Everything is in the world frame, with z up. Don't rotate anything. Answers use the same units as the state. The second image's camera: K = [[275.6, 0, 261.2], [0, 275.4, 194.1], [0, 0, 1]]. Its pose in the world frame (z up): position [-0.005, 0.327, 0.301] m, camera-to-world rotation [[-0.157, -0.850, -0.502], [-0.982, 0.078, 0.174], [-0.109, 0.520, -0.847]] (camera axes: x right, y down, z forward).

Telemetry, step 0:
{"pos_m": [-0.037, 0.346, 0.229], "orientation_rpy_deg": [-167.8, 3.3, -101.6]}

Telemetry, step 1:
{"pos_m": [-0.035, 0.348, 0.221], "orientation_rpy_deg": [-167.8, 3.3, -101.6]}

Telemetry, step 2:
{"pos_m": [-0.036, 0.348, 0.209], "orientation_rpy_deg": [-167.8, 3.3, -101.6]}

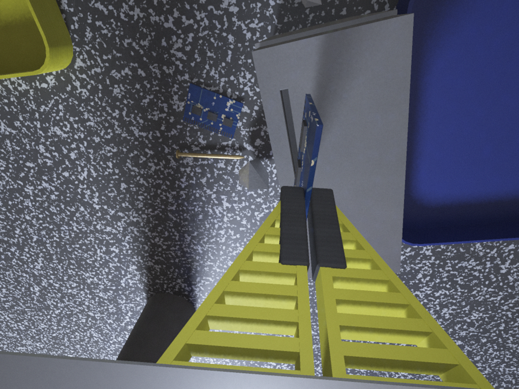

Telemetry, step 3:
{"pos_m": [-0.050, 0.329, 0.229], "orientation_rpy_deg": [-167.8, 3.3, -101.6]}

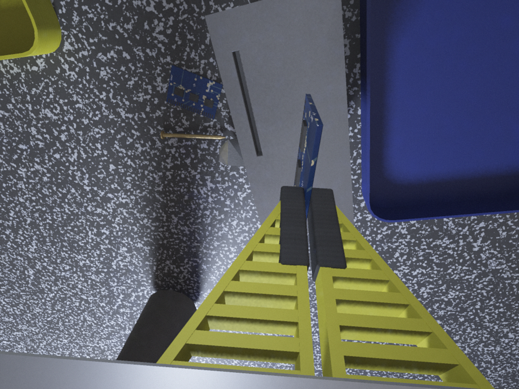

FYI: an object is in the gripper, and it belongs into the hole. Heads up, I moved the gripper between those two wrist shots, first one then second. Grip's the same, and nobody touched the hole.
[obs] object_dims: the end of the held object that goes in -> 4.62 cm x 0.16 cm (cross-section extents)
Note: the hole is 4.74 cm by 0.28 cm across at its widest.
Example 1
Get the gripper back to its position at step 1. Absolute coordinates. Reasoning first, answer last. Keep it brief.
Now at [-0.050, 0.329, 0.229]
Move by [0.015, 0.019, -0.008]
x: -0.050 + 0.015 = -0.035
y: 0.329 + 0.019 = 0.348
z: 0.229 - 0.008 = 0.221
=> [-0.035, 0.348, 0.221]
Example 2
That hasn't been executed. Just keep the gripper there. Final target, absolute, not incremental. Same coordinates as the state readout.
[-0.050, 0.329, 0.229]
